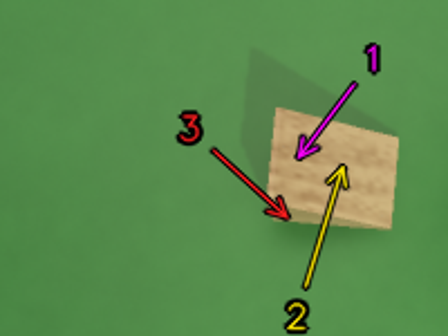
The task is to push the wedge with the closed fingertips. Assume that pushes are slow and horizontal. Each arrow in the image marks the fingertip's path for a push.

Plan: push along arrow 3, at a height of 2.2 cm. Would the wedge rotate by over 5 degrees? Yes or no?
Yes
